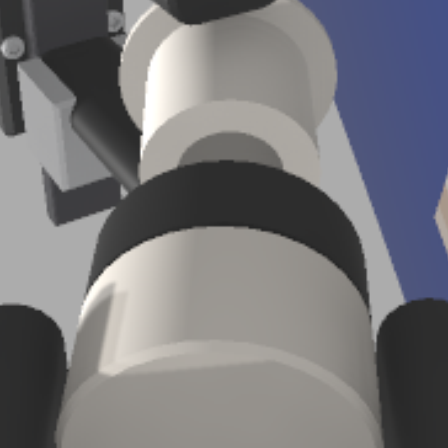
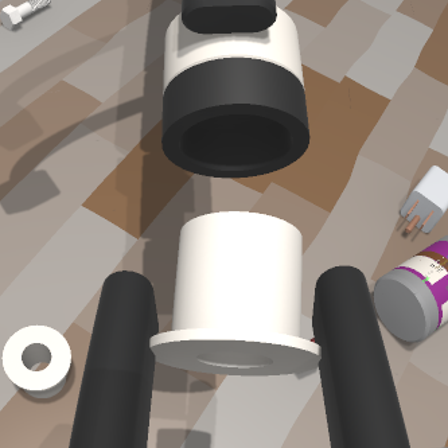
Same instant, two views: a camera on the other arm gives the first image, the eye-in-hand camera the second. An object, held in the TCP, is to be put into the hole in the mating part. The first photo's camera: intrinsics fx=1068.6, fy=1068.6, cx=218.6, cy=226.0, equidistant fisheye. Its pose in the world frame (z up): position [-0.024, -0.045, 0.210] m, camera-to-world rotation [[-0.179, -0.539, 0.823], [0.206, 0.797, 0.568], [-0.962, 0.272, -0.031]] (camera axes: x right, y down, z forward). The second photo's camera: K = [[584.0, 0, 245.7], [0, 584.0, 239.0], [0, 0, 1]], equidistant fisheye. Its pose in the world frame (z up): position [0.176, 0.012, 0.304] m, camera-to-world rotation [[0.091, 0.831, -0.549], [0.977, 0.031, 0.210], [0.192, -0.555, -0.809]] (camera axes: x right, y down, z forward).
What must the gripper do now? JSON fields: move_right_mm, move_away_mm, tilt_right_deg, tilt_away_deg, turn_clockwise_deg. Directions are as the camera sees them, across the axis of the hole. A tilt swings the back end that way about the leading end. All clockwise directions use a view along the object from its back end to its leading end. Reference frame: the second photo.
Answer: {"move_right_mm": -0.2, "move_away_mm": 0.7, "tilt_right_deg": 5, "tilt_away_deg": 3, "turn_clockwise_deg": 0}

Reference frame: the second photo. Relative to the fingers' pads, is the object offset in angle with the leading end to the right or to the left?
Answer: right
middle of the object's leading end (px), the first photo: (230, 175)
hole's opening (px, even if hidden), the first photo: (229, 275)
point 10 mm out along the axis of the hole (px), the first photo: (231, 229)
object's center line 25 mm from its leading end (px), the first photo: (228, 80)
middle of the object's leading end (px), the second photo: (241, 238)
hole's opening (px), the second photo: (235, 145)
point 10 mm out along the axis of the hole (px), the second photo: (237, 183)
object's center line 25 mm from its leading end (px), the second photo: (235, 351)
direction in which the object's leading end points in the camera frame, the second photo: [0.05, -0.92, 0.39]
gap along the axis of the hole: 23.6 mm
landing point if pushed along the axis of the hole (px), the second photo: (236, 143)
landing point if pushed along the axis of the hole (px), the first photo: (223, 276)

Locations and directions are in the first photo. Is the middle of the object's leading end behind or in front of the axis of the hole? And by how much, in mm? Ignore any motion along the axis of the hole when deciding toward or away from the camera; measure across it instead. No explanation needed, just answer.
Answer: behind, 0.3 mm

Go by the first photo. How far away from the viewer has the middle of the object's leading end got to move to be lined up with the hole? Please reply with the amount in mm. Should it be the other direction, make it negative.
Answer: -0.3

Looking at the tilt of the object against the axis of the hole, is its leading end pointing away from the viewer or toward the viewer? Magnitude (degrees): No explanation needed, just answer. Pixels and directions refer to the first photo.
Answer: away, 5 degrees

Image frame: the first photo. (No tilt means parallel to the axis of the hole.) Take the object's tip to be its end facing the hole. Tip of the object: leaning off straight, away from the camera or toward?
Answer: Away
